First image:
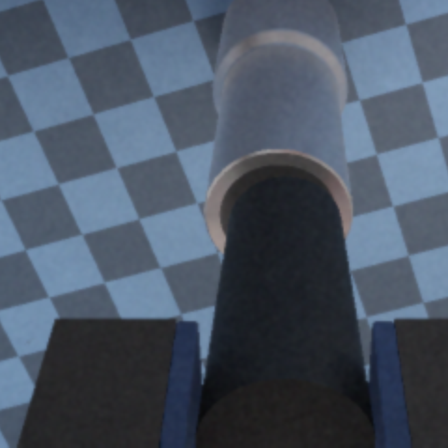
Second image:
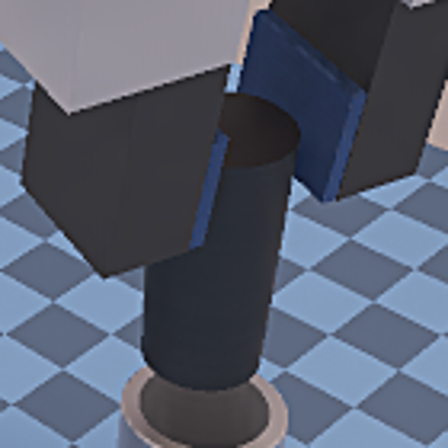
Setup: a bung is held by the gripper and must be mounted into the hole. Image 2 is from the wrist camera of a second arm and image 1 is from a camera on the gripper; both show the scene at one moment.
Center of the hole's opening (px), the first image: [278, 216]
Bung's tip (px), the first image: [285, 225]
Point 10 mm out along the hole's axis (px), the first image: [277, 255]
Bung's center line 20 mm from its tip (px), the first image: [285, 319]
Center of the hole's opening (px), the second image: [203, 406]
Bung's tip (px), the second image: [200, 352]
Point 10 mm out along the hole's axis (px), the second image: [209, 354]
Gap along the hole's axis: 7.3 mm
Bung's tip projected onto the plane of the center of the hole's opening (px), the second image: [196, 390]
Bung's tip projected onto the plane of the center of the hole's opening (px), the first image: [285, 197]
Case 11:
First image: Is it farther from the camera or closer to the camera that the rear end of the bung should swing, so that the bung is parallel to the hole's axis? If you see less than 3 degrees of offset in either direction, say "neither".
neither
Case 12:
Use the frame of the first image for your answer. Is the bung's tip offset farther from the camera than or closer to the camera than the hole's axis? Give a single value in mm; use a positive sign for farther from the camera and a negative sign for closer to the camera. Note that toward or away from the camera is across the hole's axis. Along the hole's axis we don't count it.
-3.3
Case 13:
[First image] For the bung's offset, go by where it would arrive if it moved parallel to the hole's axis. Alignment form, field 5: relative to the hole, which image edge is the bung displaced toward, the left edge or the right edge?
Right edge
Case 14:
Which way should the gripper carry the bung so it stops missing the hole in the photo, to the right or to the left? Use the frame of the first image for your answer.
It should carry it to the left.
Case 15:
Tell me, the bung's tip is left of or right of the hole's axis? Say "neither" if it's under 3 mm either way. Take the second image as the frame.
neither
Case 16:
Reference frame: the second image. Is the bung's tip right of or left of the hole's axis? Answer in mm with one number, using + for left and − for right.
1.3
